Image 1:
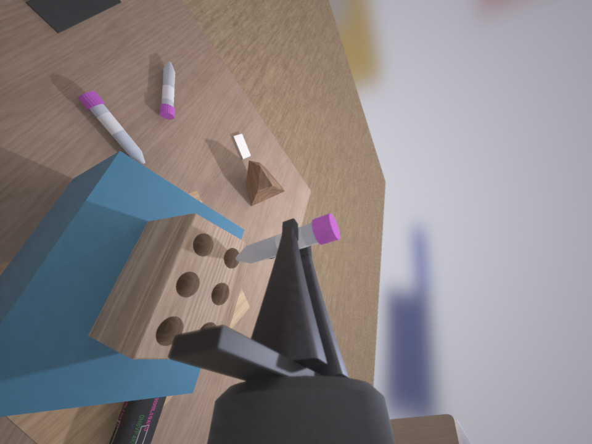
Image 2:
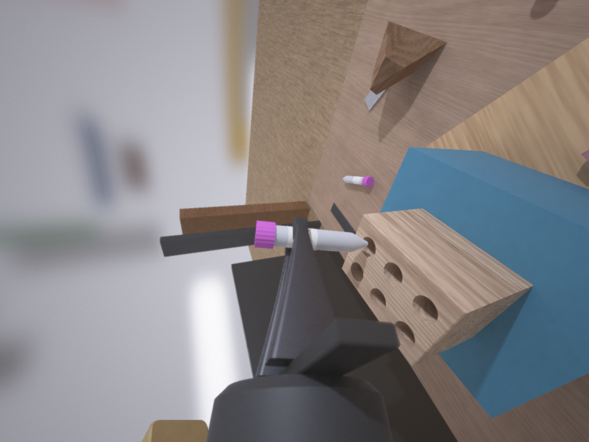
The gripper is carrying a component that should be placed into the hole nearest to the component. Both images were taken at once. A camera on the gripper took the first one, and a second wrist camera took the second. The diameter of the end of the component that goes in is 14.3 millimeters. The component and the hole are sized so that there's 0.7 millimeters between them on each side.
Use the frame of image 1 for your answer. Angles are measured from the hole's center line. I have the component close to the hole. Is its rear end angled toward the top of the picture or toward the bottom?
Top
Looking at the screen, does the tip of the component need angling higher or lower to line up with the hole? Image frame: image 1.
Higher
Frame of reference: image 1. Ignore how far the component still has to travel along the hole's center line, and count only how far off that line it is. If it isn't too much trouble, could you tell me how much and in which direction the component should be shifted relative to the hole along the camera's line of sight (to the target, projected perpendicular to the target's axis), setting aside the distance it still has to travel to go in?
3.1 mm toward the camera
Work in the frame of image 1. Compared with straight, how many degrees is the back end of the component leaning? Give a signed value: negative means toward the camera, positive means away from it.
+7°
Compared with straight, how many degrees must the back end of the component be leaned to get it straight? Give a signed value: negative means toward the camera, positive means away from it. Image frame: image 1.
-7°
